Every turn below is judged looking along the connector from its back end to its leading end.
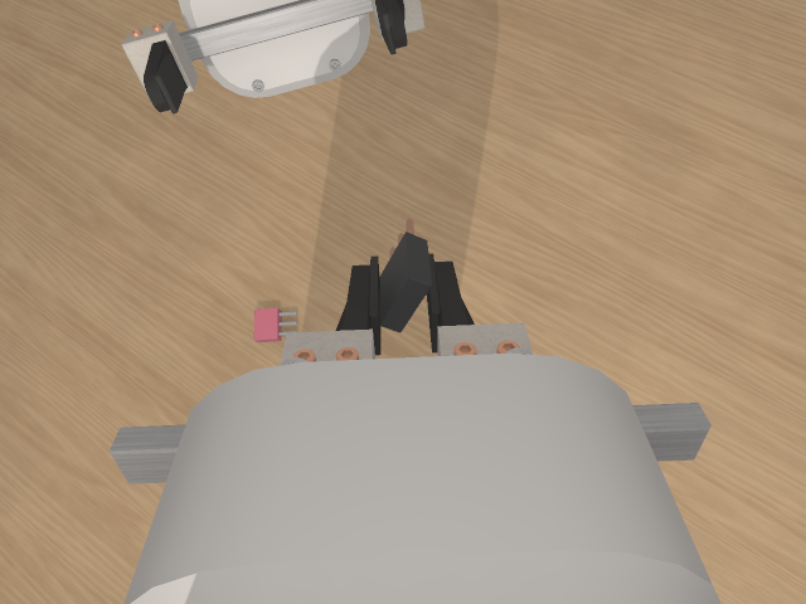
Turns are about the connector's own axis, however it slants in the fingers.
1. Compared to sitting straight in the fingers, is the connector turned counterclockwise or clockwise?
Clockwise
